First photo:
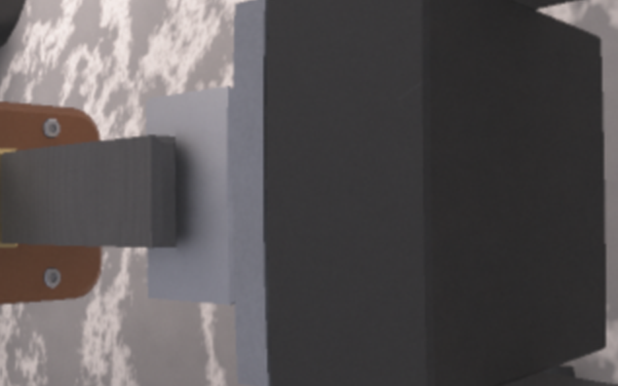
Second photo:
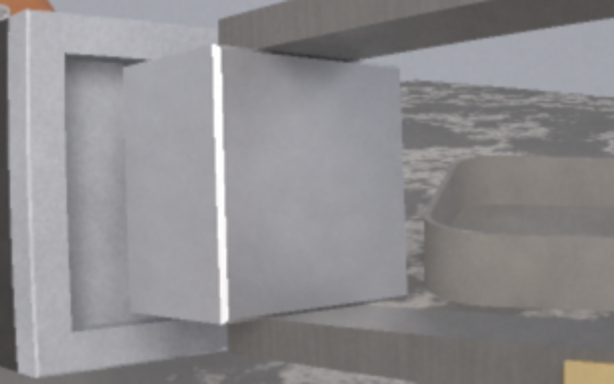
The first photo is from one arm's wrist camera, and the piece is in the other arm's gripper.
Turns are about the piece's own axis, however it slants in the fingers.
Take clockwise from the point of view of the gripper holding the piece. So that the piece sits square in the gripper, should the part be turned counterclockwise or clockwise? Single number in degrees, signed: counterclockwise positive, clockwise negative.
0
